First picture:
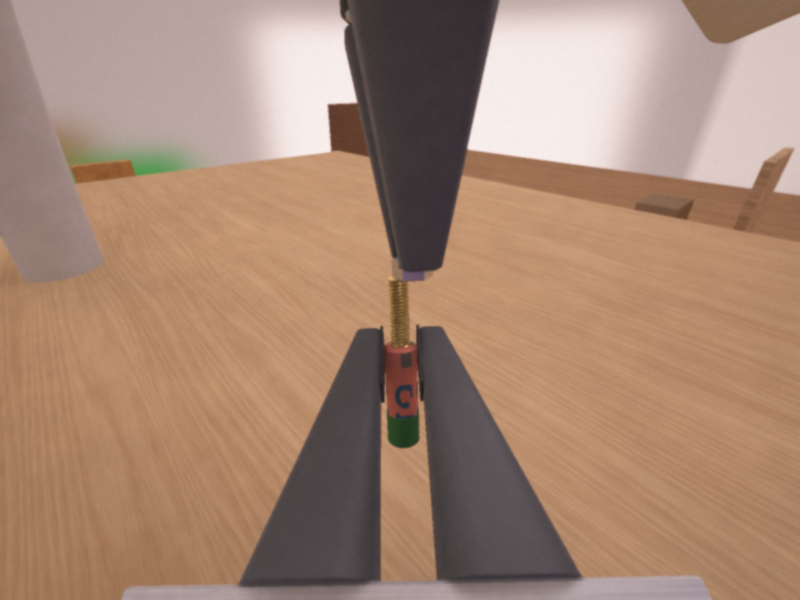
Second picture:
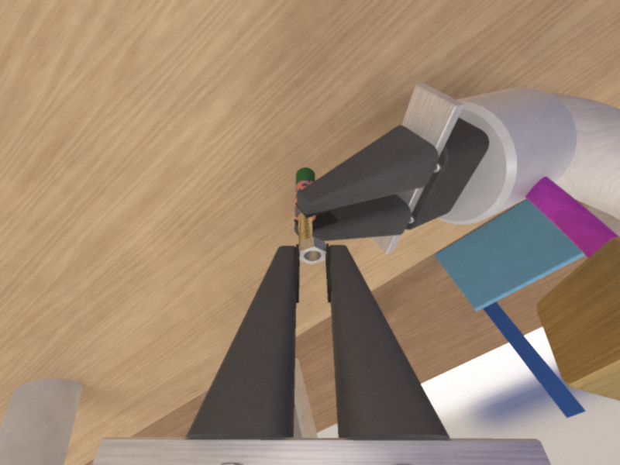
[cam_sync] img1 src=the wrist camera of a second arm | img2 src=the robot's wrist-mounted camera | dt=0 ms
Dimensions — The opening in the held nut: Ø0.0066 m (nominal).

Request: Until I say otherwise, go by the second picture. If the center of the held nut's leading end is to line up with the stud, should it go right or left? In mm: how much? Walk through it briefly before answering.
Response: Leading end at [311, 245], stud at [305, 250]
Gap along the axis ≈ 0.4 mm
Pushed straight on, it lands at [311, 244]
Its miss has a component of 6.7 px right
Scale that way ≈ 2.53 px/mm
Offset = 6.7 / 2.53 = 2.6 mm
So: 2.6 mm left

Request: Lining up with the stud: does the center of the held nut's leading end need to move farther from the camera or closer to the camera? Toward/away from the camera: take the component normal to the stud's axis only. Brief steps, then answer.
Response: The second picture: leading end at [311, 245], stud at [305, 250]
The first picture: leading end at [412, 277], stud at [397, 277]
Let g be the gap along the axis, d the offset away from the second picture's camera, and s the offset to the right in the second picture
s ≈ 2.6 mm
In the second picture it looks -2.1 mm out along the axis: 0.77 g + 0.63 d - 0.01 s = -2.1
In the first picture it looks 4.0 mm across the axis (right is positive): -0.99 d + 0.1 s = 4.0
Solving: g = 0.4 mm, d = -3.8 mm
So: Farther

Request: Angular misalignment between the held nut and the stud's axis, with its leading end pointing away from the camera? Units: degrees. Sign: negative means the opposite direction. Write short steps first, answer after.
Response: Leading end at [311, 245]
10 mm back along its center line: [313, 266]
If it were straight, that would be at [312, 266]
The difference has a component of 0.4 px farther from the camera
At about 1.63 px/mm, that's 0.4 / 1.63 = 0.2 mm
Its back end leans asin(0.2 / 10) = 1° that way, so its leading end points closer to the camera
So: -1

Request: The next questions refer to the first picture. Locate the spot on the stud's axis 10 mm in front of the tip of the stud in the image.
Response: [396, 241]

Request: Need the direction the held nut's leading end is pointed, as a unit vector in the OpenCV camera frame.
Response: [0.06, 0.96, 0.28]

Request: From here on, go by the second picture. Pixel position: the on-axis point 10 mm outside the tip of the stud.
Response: [305, 271]

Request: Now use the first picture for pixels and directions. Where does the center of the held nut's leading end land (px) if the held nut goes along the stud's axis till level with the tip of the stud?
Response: [413, 278]
